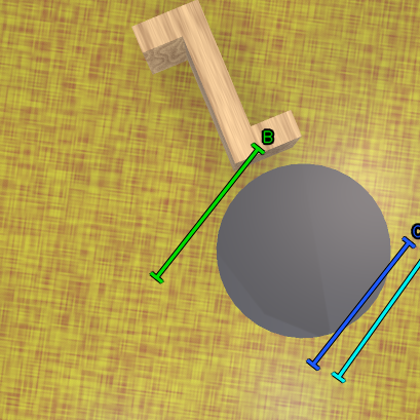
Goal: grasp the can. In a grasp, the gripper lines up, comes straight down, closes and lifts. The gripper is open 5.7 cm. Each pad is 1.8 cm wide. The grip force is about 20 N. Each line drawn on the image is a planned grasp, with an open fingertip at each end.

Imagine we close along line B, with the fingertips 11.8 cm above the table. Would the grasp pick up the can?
No
